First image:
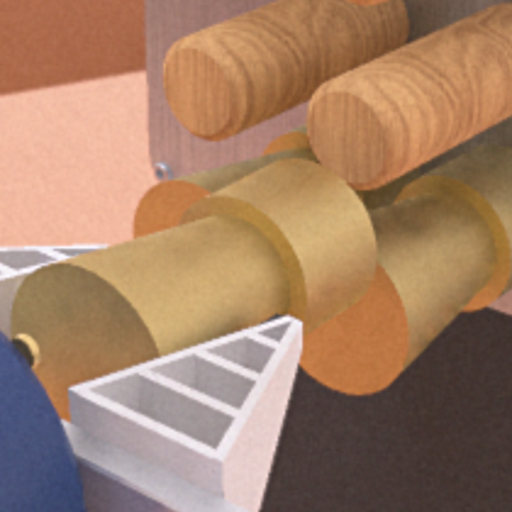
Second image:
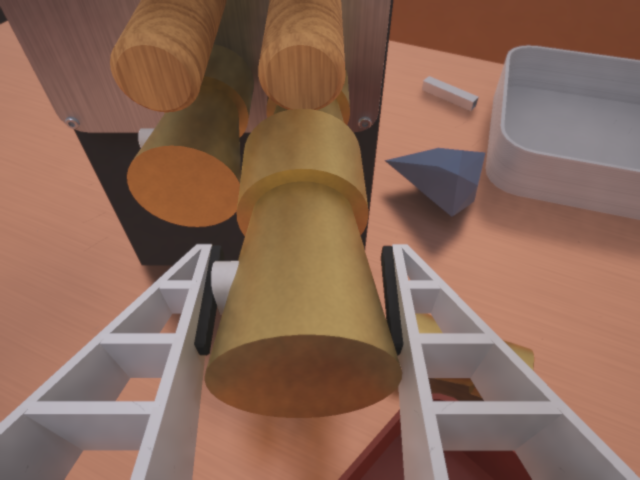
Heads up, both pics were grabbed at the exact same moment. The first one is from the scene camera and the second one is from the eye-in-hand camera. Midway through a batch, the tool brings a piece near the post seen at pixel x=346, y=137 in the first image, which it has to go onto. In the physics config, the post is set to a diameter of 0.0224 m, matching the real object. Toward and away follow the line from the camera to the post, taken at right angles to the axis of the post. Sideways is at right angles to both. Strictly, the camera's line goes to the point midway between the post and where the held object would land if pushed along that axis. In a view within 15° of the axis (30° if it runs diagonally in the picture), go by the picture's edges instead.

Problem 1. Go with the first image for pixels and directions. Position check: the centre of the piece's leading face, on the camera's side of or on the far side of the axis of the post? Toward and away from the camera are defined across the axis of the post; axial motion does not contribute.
far side
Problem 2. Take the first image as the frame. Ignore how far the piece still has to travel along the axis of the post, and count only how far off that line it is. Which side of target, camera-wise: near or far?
Far.
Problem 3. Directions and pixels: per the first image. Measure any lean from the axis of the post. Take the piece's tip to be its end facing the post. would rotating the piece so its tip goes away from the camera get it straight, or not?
no
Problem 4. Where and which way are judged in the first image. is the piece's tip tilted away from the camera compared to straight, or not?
yes
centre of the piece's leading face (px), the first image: (309, 235)
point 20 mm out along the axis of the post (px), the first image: (280, 170)
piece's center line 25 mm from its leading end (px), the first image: (227, 282)
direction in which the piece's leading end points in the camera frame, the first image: [0.64, -0.33, 0.70]
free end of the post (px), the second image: (301, 79)
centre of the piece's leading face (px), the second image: (302, 157)
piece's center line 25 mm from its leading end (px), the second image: (303, 227)
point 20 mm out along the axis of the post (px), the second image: (299, 128)
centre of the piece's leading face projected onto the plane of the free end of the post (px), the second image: (303, 132)
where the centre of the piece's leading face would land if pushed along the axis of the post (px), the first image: (344, 216)
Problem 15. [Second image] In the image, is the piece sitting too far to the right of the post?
Yes
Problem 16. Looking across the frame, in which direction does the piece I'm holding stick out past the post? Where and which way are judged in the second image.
To the right.
